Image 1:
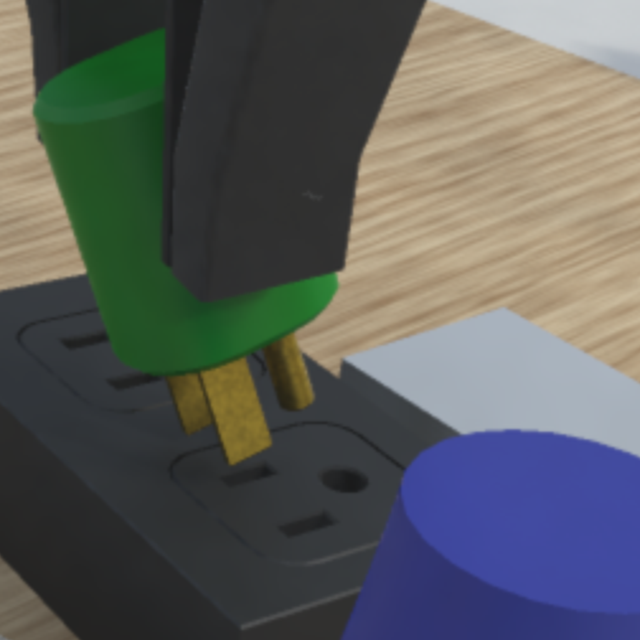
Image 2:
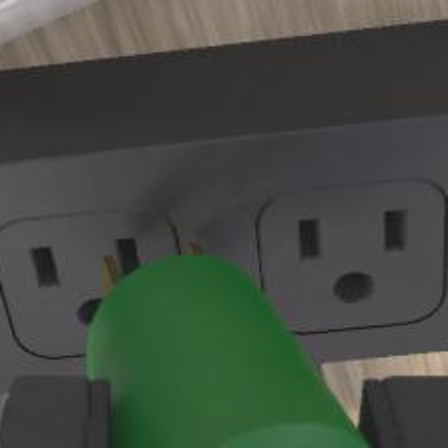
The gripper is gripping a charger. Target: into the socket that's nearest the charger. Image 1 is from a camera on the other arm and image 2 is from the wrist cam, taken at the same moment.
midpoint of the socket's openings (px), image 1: (308, 488)
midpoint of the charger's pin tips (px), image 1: (260, 423)
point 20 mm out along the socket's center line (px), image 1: (328, 354)
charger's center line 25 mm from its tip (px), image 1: (207, 255)
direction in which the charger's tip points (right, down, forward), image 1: [0.30, 0.89, 0.34]
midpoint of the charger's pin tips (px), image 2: (151, 300)
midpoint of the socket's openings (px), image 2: (92, 287)
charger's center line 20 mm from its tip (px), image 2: (188, 380)
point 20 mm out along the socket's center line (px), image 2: (86, 403)
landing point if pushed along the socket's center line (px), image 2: (151, 273)
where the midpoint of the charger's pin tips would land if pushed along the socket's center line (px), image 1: (255, 457)
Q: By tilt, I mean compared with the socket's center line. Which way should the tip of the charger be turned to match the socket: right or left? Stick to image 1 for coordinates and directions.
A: Left
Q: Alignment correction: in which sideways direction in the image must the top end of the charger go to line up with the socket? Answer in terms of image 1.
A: Right
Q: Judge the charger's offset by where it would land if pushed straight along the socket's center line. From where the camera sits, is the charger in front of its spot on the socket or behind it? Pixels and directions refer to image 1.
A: behind
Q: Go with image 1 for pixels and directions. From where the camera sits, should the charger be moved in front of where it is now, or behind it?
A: in front
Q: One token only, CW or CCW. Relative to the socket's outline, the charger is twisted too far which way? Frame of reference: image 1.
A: CW
